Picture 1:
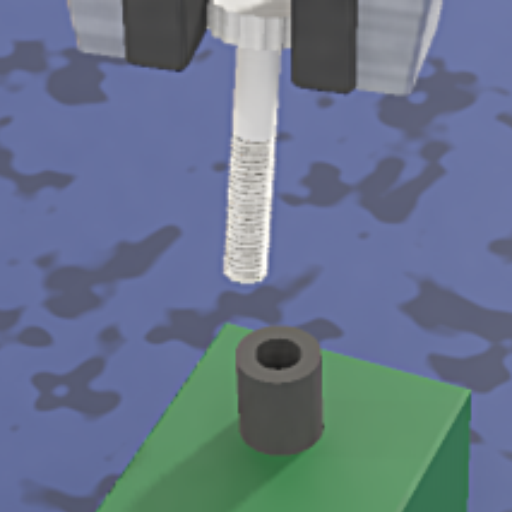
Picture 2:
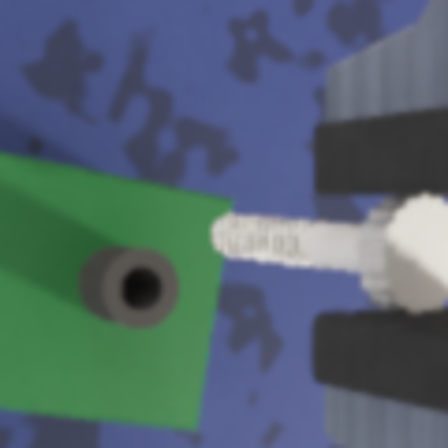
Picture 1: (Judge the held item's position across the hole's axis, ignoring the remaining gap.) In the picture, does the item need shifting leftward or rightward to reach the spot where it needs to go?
It needs shifting rightward.
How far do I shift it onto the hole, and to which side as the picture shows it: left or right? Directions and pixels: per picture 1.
2.7 mm to the right
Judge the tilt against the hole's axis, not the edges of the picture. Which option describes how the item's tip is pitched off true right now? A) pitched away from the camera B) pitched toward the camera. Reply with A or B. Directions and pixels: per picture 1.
B
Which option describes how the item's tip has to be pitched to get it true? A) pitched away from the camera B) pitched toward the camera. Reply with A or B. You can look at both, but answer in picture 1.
A
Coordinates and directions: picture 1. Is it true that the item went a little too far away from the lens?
Yes
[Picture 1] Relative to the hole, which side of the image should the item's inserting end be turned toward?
Right
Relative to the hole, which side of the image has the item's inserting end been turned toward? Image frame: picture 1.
Left
